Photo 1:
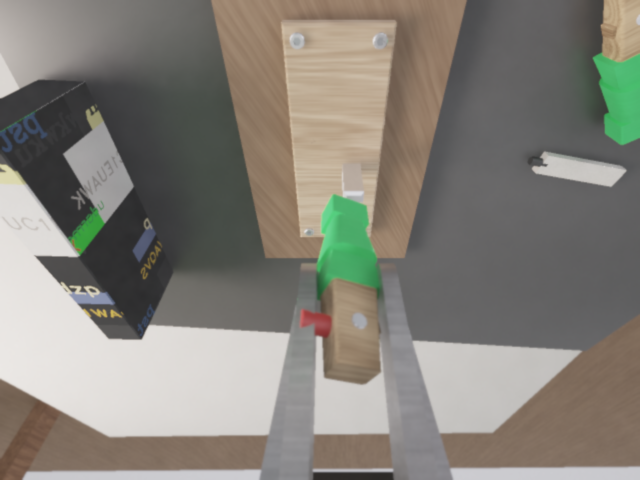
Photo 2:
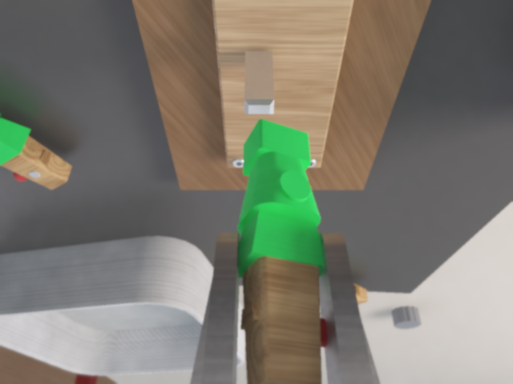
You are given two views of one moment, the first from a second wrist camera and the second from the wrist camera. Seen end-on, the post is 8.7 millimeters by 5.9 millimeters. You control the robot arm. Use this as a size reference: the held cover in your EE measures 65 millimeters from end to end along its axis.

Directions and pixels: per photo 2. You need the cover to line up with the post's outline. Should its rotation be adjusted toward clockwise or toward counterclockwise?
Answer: It should be adjusted toward counterclockwise.
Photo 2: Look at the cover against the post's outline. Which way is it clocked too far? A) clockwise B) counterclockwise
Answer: A
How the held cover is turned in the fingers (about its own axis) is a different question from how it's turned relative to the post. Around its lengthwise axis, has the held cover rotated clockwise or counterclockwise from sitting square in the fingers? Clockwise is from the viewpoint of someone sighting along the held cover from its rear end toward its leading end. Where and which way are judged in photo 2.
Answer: clockwise
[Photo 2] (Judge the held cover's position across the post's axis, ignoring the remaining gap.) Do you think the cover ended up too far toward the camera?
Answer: No
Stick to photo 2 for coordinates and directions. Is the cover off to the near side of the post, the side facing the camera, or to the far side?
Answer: far
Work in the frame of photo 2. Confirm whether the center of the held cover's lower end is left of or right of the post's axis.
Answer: right
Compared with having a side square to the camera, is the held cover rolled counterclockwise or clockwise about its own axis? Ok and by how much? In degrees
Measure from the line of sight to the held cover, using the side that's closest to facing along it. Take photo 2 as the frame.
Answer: 27° clockwise
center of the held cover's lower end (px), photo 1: [343, 210]
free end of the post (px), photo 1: [353, 198]
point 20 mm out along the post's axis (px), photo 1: [356, 230]
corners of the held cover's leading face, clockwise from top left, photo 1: [332, 192], [367, 205], [353, 226], [320, 215]
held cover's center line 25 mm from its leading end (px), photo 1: [346, 256]
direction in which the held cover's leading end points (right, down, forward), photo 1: [0.00, -0.69, 0.73]
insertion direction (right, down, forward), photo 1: [0.00, -0.69, 0.73]
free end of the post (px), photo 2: [259, 109]
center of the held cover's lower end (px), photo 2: [275, 139]
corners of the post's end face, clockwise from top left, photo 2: [248, 105], [270, 105], [269, 113], [248, 113]
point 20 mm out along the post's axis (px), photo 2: [259, 161]
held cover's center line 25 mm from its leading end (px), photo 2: [277, 213]
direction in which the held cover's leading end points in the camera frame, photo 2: [0.00, -0.82, 0.58]
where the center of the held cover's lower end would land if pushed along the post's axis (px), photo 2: [274, 114]
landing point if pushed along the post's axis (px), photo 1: [343, 195]
